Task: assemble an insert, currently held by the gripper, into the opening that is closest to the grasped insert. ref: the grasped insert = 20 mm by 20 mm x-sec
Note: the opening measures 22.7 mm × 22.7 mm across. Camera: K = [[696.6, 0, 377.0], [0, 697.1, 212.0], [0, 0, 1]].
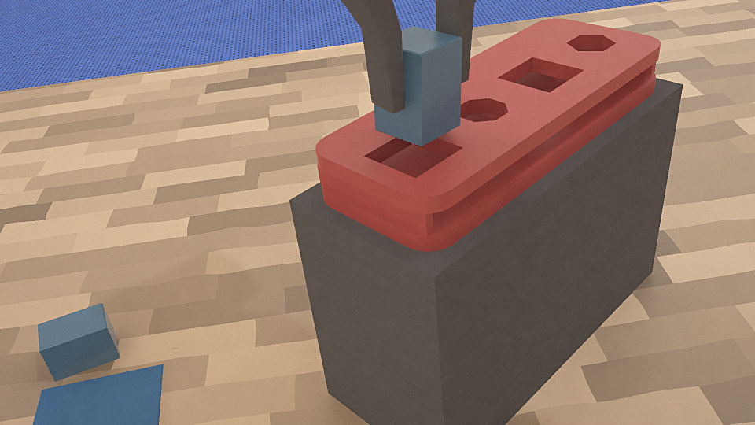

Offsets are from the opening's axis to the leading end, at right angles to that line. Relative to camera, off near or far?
Far

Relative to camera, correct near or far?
Near

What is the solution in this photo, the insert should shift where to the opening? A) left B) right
A

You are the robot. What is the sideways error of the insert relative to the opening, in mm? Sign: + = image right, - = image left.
+2 mm

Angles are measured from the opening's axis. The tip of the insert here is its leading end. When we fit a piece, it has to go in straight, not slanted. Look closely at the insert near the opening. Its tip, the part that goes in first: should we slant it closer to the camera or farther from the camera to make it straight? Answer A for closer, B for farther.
B

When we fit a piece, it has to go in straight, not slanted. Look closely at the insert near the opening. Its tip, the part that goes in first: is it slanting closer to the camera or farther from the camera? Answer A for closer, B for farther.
A

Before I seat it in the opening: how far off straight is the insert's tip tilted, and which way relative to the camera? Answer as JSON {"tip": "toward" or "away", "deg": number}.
{"tip": "toward", "deg": 3}

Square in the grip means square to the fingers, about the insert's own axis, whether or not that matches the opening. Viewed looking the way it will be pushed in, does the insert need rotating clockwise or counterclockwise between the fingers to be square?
clockwise

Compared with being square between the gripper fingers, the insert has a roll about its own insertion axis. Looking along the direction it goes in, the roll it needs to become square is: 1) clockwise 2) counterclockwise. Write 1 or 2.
1

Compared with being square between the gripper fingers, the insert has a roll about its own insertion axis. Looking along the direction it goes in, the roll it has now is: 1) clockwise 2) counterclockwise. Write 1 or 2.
2

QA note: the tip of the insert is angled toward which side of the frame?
Left

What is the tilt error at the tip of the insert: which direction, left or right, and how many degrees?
Left, 3°

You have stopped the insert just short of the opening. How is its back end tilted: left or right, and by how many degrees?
Right, 3°
